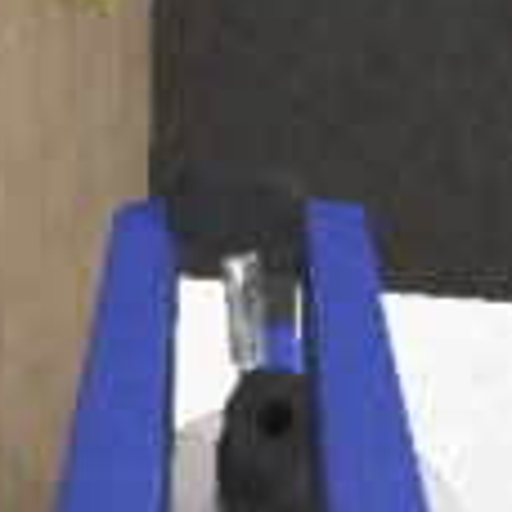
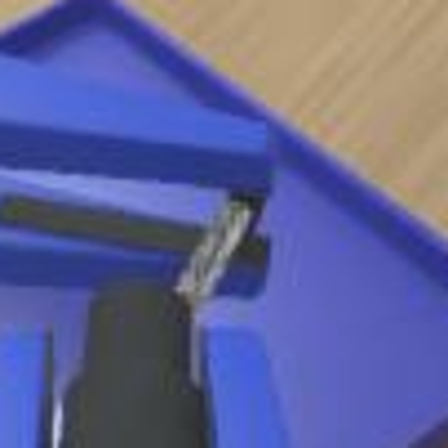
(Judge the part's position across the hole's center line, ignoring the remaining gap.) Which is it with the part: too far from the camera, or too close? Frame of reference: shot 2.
Too far from the camera, 2.6 mm.

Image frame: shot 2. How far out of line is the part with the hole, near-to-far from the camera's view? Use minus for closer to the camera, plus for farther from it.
+2.6 mm

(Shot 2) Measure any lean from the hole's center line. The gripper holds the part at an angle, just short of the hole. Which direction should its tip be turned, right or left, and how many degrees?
Right, 21 degrees

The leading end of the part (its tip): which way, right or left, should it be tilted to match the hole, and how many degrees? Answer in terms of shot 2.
Right, 21°

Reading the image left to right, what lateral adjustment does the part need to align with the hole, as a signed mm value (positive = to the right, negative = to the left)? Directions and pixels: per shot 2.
-5.3 mm

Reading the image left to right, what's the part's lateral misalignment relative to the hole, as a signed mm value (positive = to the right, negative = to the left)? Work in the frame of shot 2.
+5.3 mm
